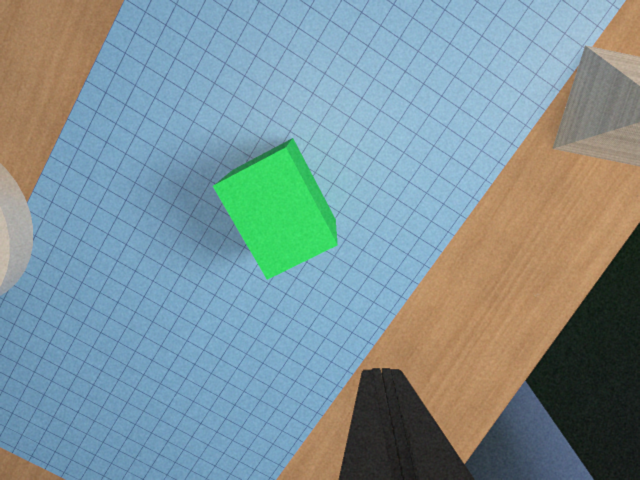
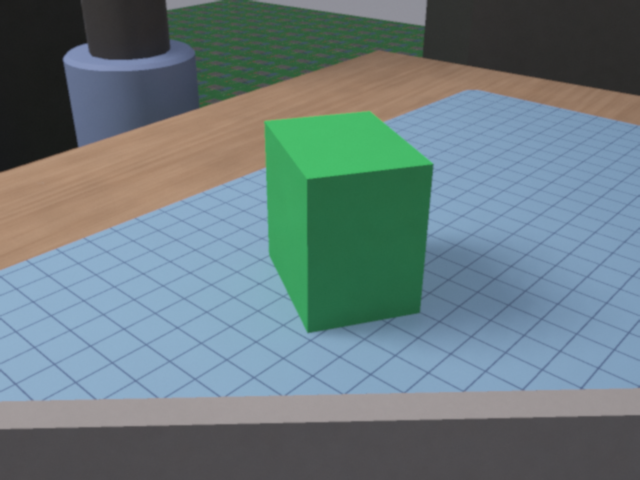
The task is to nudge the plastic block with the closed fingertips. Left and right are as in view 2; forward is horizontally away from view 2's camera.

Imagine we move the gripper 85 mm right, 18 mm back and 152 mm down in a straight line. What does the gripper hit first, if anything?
Nothing
